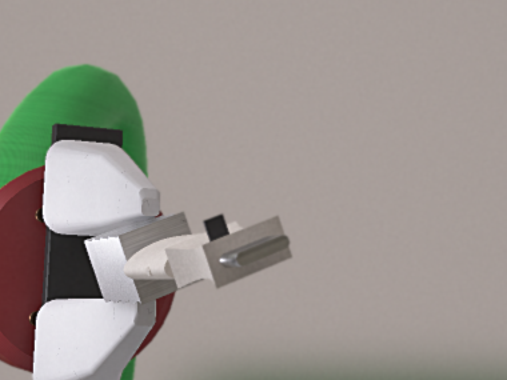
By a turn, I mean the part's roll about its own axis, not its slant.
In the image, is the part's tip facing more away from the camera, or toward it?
toward
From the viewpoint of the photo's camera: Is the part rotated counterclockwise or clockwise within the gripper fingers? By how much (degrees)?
counterclockwise, 22.8 degrees
